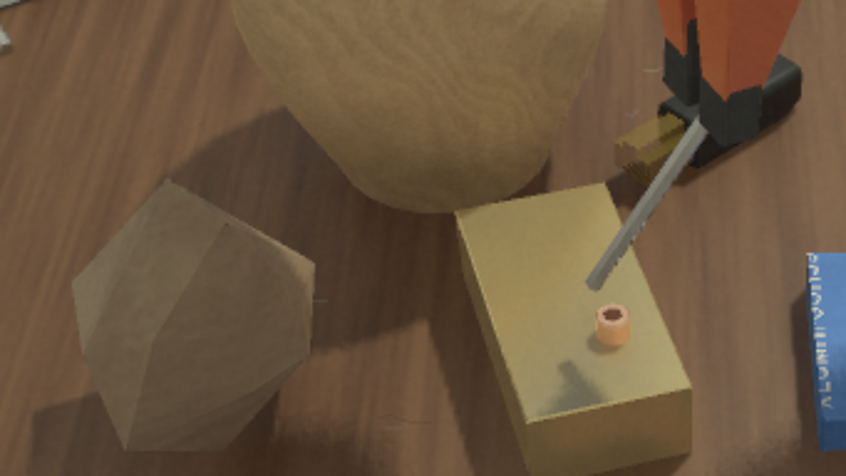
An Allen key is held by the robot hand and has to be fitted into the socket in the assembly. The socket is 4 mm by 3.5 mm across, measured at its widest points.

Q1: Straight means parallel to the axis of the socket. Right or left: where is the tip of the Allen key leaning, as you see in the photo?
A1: left

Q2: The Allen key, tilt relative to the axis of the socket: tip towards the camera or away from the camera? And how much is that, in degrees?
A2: 7° towards

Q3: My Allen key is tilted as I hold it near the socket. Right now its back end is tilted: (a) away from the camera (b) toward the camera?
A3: a

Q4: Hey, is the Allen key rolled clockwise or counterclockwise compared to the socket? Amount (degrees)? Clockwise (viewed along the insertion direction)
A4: Can't tell exactly from this view: somewhere between 4° clockwise and 45° counterclockwise. A closer look or another angle would help.

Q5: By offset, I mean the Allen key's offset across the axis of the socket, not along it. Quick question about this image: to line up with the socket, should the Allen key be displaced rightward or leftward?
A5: It should be displaced rightward.

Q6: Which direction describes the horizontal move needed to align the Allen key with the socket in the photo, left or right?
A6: Right

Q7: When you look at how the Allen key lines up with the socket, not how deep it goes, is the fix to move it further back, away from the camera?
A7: Yes

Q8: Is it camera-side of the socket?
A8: Yes.

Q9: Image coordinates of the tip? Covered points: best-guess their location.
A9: [591, 286]

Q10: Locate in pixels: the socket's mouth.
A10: [612, 314]

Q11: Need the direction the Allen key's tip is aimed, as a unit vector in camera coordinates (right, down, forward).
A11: [-0.54, 0.63, 0.56]

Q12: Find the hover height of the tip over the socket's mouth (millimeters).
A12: 8.4

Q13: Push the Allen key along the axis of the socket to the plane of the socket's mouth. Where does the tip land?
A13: [594, 319]

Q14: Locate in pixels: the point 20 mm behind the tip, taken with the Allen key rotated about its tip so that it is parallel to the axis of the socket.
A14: [586, 202]
